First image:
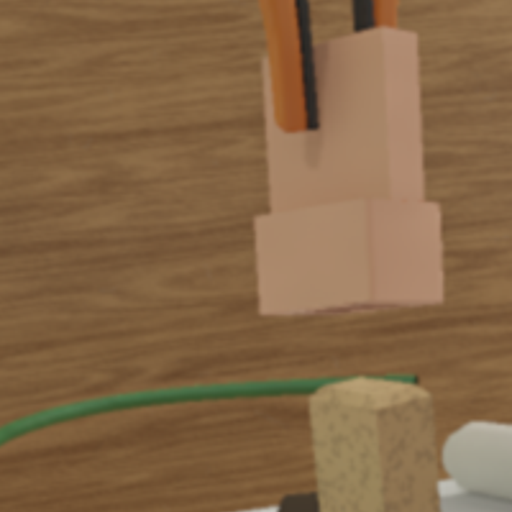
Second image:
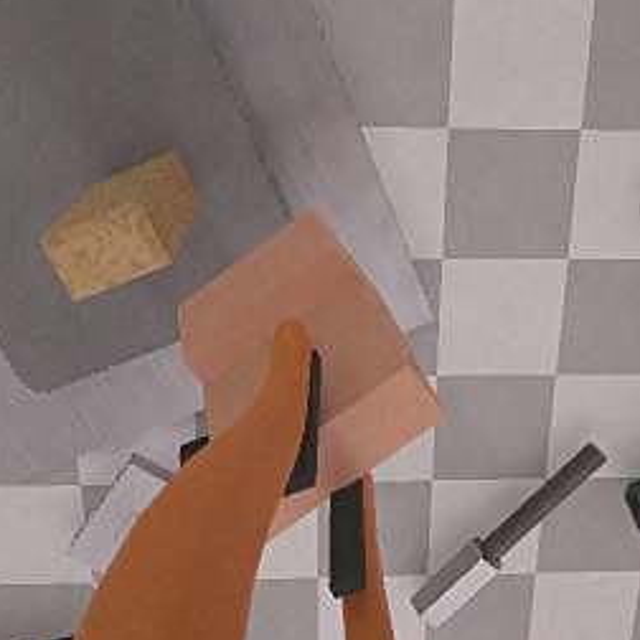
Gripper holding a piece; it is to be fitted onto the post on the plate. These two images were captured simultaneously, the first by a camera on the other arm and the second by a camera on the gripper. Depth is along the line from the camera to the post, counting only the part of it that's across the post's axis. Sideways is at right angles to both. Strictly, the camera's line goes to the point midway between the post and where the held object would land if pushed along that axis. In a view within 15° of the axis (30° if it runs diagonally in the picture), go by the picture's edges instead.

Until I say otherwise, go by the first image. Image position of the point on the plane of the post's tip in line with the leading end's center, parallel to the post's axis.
[355, 356]
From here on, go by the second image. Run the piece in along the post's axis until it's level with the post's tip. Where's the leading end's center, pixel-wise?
[284, 287]
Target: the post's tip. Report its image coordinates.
[103, 255]
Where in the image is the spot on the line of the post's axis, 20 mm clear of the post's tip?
[77, 290]
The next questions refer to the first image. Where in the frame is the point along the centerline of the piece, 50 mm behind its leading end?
[337, 49]
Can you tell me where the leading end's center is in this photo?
[351, 309]
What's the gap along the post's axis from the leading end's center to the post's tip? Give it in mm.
9.6 mm
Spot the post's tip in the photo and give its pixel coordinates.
[368, 386]
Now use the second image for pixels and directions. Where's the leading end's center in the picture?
[282, 304]
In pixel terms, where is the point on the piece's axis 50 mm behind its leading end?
[332, 455]
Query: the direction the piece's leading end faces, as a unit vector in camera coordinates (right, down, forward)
[-0.24, -0.48, 0.84]
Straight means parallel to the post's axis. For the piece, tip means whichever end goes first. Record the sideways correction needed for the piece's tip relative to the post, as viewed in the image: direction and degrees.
Right, 11°
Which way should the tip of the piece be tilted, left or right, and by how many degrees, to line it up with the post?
Right, 11 degrees
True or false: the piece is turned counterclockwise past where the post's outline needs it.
True
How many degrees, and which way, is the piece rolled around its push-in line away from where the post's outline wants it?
13° counterclockwise.
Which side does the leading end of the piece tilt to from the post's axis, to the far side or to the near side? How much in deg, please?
0°
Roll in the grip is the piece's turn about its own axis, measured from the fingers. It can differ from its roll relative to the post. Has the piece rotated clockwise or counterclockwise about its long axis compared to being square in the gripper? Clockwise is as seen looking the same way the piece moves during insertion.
Counterclockwise
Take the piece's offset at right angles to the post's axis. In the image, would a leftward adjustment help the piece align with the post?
Yes
